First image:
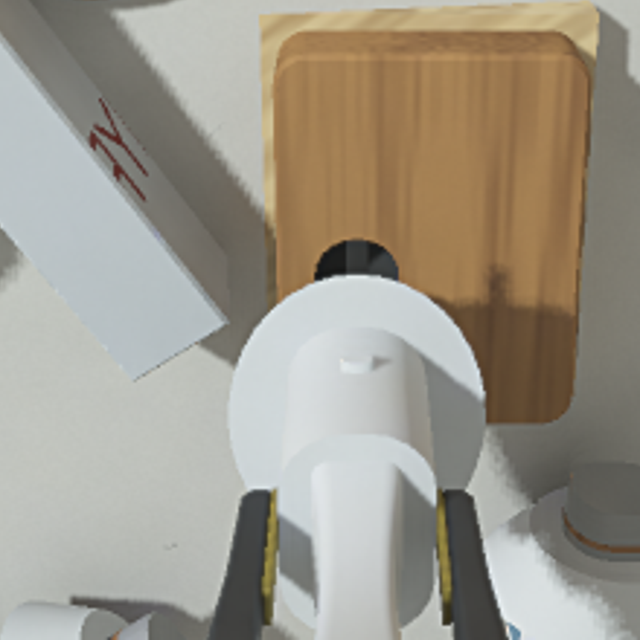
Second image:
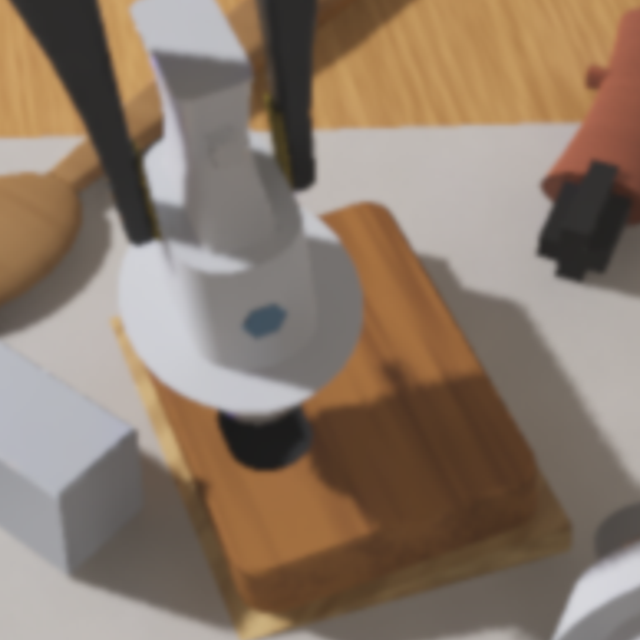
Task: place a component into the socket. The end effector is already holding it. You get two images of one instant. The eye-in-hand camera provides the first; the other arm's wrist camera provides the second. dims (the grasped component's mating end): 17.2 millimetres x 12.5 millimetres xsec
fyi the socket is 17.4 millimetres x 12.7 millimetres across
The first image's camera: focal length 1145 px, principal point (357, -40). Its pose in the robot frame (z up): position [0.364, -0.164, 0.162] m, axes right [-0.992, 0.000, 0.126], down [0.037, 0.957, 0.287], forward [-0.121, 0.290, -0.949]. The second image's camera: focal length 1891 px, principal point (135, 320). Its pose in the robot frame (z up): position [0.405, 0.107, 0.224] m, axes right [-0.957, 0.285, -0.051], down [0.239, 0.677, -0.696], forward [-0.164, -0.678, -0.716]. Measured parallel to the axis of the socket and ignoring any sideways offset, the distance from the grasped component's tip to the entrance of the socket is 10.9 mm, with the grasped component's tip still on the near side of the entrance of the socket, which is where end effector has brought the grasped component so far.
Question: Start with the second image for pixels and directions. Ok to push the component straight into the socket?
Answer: Yes. It's lined up and straight, so slide it straight in.
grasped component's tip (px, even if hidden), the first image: (356, 333)
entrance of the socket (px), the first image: (356, 289)
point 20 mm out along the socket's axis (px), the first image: (356, 374)
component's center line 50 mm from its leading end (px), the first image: (357, 636)
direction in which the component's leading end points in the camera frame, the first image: [0.00, -0.29, 0.96]
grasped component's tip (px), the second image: (255, 379)
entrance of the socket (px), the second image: (264, 425)
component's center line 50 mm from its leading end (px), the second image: (206, 123)
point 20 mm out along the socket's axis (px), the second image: (246, 337)
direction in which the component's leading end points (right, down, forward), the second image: [0.17, 0.66, 0.73]
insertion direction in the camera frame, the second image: [0.17, 0.66, 0.73]
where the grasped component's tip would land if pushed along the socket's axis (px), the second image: (264, 426)
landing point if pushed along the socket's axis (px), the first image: (356, 290)
